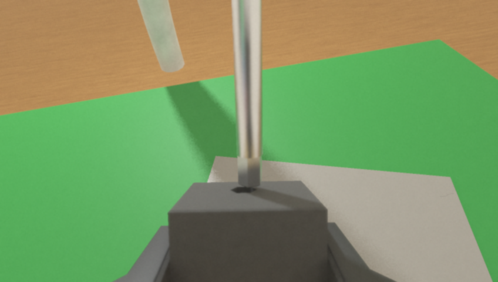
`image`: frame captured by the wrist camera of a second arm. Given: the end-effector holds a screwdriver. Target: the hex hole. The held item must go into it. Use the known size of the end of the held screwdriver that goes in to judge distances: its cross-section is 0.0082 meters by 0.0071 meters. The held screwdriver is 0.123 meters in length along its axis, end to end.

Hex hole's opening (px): [243, 189]
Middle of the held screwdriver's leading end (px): [250, 183]
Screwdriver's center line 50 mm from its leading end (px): [247, 14]
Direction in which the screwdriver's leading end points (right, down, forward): [0.02, 0.96, 0.27]
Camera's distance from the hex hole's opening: 8.3 cm
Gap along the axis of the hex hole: 2 mm
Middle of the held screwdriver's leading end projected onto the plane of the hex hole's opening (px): [250, 189]
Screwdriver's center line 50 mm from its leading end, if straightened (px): [247, 24]

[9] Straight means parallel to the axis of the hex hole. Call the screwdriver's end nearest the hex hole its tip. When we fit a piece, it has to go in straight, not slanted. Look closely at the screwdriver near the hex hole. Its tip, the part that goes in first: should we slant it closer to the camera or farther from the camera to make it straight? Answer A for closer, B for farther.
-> A

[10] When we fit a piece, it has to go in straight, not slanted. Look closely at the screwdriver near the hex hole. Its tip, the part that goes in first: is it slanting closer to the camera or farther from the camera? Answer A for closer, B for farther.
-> B

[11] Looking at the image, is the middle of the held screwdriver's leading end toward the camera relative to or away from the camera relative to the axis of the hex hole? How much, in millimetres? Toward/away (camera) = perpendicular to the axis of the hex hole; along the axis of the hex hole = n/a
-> 0 mm

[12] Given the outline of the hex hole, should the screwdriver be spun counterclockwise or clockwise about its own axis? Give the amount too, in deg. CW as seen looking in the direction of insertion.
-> Clockwise, 19°

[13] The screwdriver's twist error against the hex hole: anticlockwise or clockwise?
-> The twist error is anticlockwise.

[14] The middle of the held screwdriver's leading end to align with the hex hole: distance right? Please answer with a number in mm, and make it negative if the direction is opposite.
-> -2

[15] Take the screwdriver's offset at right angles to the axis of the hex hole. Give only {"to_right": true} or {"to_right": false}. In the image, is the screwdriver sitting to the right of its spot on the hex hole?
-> {"to_right": true}
